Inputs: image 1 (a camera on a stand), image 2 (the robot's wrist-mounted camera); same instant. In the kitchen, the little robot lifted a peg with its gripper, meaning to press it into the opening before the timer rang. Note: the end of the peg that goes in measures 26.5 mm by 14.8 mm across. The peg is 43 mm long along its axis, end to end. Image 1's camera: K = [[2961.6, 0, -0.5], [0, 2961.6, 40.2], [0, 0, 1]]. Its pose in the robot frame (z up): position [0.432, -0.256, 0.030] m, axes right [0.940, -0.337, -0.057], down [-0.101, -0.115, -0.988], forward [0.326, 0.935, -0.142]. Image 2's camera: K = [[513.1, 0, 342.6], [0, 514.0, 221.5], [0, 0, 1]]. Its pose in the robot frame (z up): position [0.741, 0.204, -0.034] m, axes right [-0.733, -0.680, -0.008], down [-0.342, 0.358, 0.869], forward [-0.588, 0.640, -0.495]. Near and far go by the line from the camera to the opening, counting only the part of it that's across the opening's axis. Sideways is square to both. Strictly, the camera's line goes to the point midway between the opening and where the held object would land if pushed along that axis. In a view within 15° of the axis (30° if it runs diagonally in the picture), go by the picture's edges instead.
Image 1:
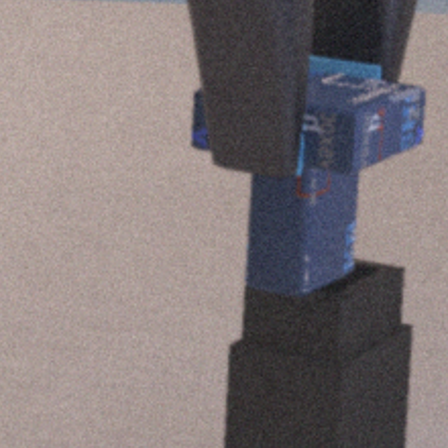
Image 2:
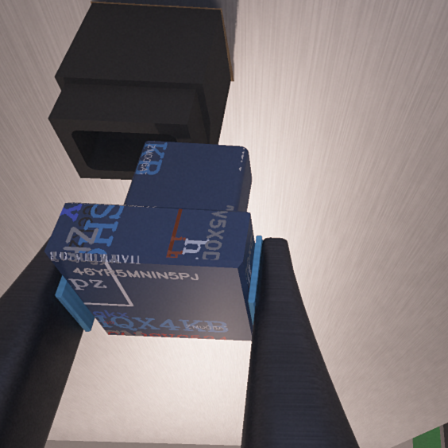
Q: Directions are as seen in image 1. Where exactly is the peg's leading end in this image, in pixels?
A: (298, 281)
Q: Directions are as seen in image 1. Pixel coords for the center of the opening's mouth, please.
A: (325, 275)
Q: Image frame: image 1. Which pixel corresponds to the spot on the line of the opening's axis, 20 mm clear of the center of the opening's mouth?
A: (330, 188)
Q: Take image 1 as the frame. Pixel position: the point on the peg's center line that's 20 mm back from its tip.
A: (304, 190)
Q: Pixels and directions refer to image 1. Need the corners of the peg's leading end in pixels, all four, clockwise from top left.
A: (248, 287), (296, 265), (348, 274), (301, 297)
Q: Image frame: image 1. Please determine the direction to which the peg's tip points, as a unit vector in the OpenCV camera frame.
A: [-0.04, 0.98, 0.18]
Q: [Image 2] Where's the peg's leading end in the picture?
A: (201, 159)
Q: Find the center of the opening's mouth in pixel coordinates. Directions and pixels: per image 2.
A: (130, 152)
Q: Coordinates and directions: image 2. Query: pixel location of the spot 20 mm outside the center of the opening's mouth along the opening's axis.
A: (110, 211)
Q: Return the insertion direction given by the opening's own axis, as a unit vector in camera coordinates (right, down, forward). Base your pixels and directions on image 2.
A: [0.00, -0.81, 0.58]
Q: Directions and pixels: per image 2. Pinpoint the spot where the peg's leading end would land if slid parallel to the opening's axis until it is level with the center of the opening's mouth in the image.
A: (203, 149)
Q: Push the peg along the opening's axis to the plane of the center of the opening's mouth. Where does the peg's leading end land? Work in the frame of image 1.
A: (298, 298)
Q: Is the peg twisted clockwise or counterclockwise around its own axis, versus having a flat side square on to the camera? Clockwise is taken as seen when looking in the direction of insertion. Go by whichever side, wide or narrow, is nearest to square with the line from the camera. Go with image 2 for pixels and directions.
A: counterclockwise
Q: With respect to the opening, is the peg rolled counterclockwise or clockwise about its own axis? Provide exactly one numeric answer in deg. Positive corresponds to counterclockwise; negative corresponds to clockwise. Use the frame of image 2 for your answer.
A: 0
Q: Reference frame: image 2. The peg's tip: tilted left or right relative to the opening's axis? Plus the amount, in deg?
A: 1 deg right
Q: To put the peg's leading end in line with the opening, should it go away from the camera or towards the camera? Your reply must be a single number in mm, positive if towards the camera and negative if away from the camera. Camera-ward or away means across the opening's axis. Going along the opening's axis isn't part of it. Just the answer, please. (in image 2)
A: -10
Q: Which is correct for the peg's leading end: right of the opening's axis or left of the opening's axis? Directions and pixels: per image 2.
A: right
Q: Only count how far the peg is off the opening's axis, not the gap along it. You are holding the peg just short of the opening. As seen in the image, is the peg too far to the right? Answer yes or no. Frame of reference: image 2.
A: Yes
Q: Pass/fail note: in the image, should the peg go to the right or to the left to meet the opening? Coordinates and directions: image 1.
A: To the right
